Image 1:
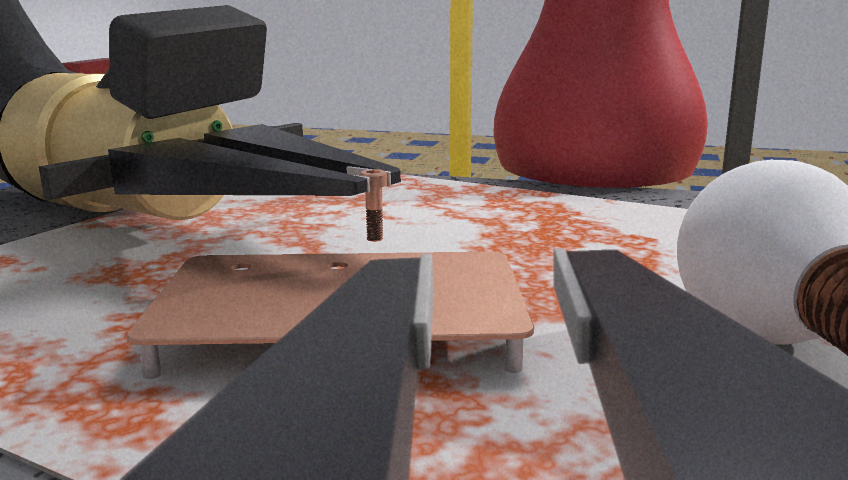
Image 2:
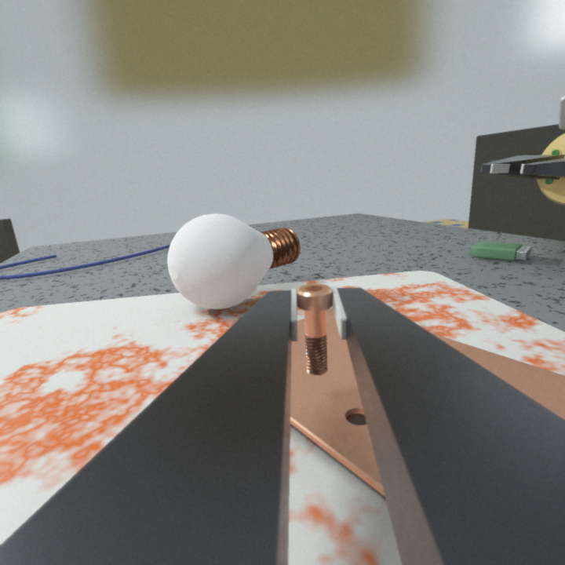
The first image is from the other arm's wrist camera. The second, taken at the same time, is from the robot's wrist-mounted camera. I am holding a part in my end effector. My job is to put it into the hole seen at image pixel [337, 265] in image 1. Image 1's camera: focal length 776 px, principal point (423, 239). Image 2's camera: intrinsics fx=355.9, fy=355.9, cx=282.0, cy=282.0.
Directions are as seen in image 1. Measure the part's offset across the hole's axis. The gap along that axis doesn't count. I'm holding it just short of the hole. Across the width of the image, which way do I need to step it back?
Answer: To the left.

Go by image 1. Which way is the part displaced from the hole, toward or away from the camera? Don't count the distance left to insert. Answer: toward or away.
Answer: away

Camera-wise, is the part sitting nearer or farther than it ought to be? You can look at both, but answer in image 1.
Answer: farther

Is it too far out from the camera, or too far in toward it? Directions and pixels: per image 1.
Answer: Too far out from the camera, 1 mm.
